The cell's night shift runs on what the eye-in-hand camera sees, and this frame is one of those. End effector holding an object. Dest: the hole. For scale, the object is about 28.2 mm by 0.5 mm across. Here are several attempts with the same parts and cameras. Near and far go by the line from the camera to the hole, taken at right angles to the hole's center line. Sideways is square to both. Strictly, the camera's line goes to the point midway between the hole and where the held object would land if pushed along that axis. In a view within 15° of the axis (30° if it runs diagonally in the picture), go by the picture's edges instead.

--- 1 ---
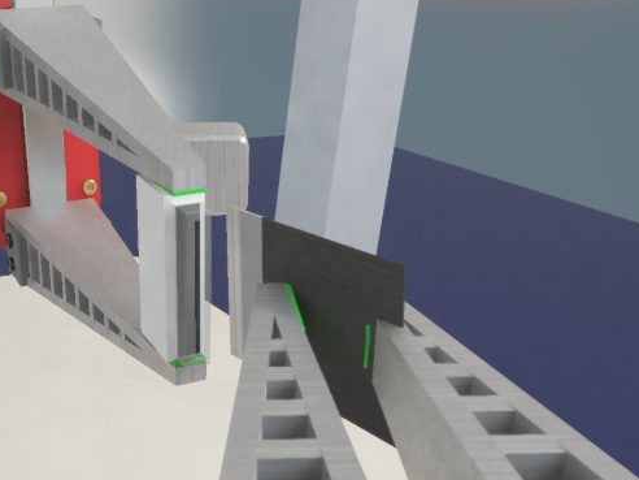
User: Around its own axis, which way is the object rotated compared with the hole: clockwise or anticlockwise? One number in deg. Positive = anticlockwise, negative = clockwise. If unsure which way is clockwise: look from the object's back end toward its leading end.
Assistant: 0.0
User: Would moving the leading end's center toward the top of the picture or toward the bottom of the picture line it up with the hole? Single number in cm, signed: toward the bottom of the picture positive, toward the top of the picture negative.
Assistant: 0.5
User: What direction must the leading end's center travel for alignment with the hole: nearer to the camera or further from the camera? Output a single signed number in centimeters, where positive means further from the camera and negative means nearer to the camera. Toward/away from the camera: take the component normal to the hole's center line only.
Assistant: 0.5
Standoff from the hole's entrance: 1.3 cm

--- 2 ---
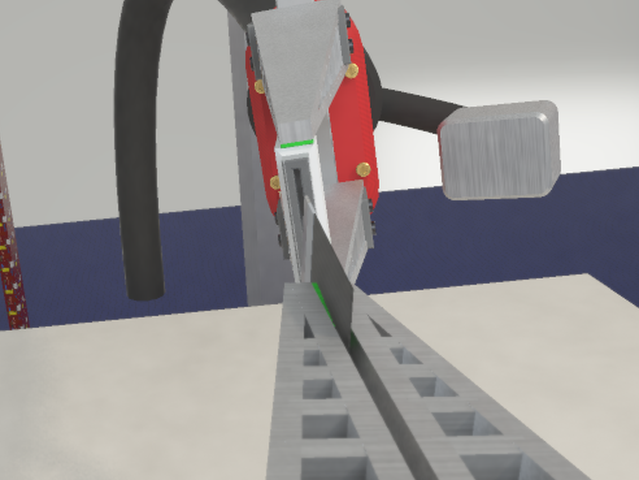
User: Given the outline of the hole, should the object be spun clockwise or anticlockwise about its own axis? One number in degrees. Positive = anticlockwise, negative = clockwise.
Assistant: 10.0
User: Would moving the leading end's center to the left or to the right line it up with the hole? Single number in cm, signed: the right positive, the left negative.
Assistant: 0.0
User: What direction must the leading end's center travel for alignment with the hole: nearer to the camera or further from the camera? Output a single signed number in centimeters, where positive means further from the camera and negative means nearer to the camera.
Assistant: 0.2
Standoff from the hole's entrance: 2.8 cm

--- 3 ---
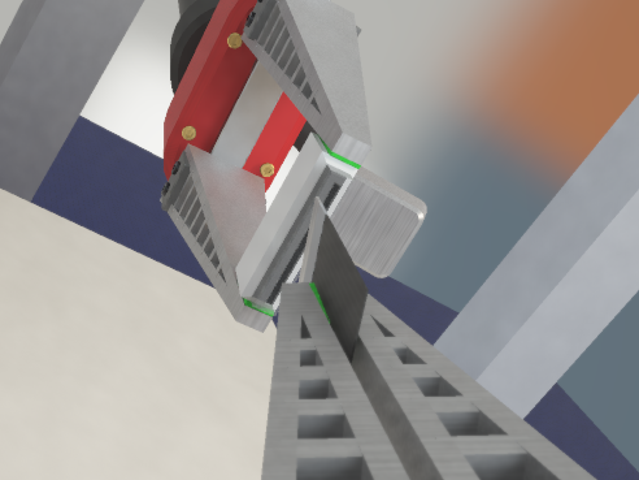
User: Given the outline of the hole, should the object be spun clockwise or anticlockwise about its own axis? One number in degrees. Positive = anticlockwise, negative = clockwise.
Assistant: -18.1
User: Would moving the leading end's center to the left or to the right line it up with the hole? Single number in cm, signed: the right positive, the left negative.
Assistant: 0.2
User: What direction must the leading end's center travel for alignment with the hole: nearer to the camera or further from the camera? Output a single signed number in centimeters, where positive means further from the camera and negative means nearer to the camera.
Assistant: 0.5
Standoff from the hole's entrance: 2.1 cm

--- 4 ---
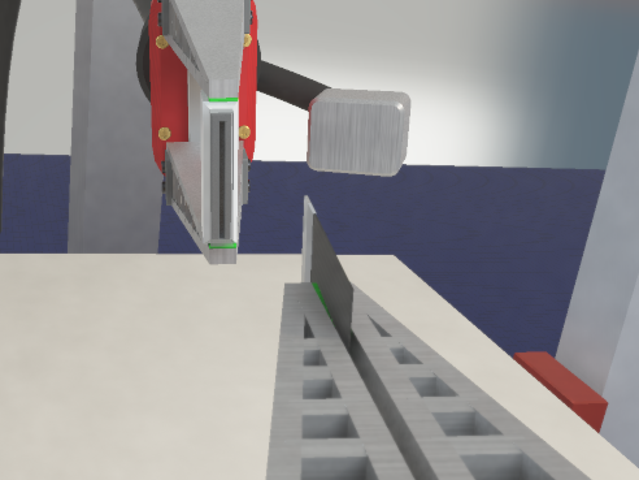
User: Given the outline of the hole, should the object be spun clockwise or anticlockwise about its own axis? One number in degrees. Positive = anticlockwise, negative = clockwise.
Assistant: 0.0
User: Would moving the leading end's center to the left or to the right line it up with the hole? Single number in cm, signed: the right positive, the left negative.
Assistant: -1.1
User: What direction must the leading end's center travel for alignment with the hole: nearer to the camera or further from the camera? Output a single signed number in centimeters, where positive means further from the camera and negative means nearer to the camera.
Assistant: -0.4
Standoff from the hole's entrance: 5.6 cm

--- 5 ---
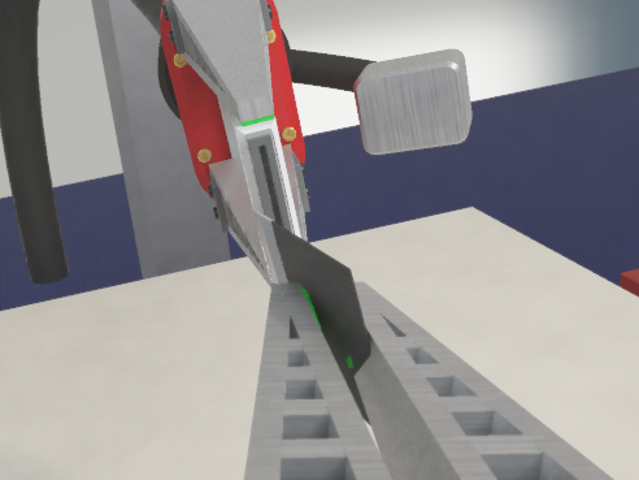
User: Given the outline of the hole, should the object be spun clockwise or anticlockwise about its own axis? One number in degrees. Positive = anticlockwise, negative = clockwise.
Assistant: -2.4
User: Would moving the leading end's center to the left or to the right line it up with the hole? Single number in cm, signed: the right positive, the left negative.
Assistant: 0.5
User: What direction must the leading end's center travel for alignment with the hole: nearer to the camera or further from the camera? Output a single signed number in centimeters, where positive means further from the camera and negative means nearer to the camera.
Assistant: -0.3
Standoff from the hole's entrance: 2.8 cm

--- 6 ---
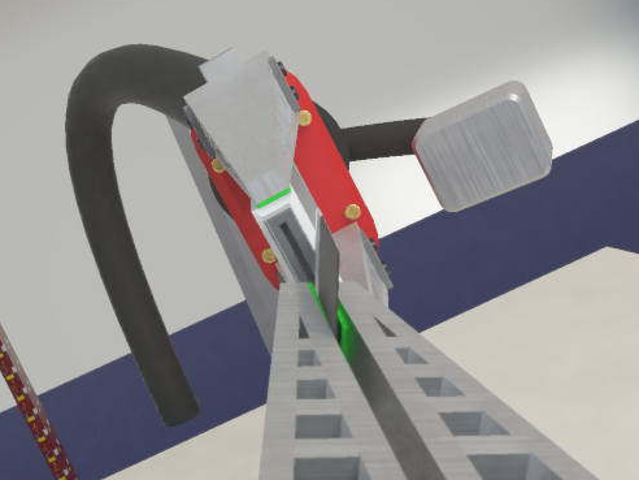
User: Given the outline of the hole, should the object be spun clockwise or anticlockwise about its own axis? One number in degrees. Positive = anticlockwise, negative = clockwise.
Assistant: 28.6
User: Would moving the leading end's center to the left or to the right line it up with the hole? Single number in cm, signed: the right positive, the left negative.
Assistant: 0.0
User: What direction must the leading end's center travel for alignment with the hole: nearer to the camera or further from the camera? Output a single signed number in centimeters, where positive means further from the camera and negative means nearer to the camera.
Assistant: 0.2
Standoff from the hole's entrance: 0.1 cm

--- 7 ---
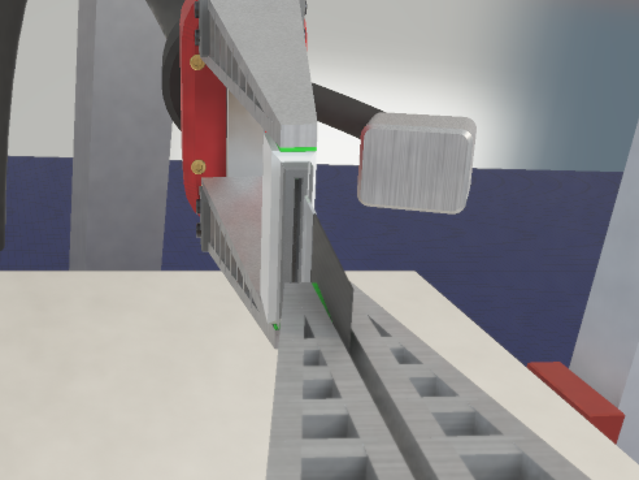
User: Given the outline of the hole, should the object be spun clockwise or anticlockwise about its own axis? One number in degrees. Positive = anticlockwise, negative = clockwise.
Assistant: 0.0
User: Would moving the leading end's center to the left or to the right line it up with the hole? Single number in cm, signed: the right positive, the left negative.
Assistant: 0.0
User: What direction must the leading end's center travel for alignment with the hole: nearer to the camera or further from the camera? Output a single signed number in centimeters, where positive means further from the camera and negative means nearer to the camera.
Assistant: 0.0
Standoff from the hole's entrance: 0.9 cm

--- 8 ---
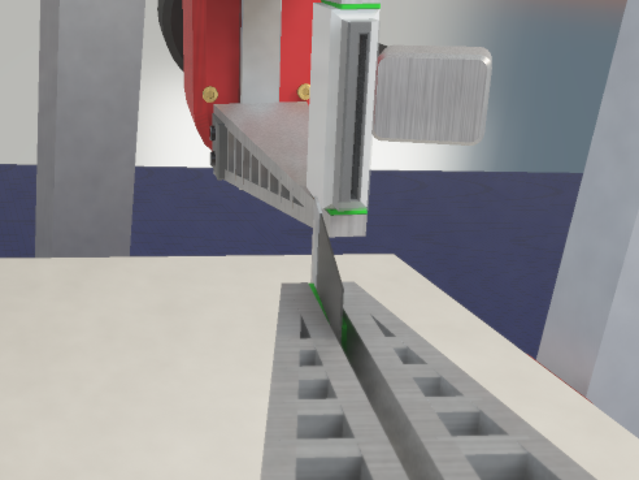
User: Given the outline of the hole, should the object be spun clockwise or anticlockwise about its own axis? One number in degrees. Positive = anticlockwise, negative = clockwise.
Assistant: 0.0
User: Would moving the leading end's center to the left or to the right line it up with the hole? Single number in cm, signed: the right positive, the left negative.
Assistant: 0.8
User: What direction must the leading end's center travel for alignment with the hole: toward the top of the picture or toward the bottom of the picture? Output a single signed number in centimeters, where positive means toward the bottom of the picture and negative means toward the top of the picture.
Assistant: -2.6
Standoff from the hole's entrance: 0.4 cm
